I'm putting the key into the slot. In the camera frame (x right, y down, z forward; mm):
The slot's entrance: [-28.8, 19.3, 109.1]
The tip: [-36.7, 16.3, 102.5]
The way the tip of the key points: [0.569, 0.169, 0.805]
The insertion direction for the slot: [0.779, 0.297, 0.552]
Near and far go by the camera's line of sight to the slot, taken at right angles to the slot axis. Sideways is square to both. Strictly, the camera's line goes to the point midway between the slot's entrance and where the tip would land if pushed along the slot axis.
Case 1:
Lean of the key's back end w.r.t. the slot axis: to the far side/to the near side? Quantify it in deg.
Near side, 19°

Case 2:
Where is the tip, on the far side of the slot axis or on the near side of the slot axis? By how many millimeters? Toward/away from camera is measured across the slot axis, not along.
Near side, 0.8 mm

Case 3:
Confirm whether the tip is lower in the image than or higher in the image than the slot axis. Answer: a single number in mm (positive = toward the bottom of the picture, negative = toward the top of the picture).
0.2

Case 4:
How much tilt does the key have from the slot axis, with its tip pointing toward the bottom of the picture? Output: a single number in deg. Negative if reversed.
-8
